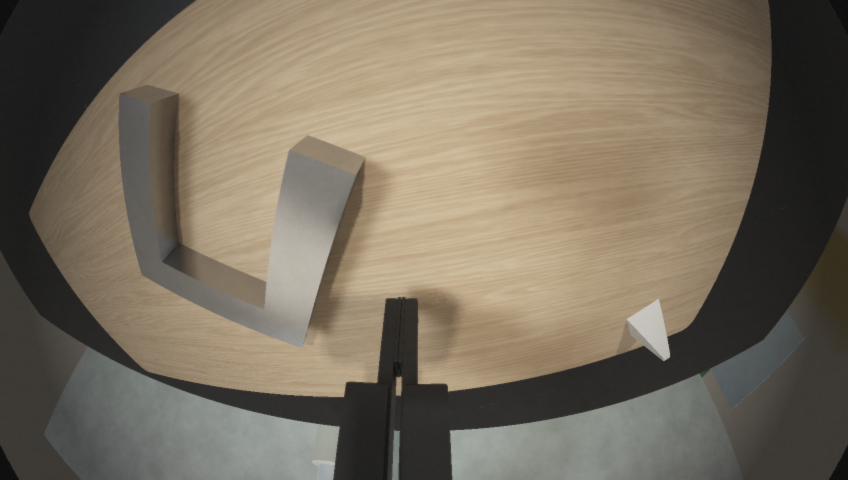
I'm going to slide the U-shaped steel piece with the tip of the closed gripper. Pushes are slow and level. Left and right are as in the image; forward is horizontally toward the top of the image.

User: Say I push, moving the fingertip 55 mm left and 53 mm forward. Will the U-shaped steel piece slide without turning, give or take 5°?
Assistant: No.
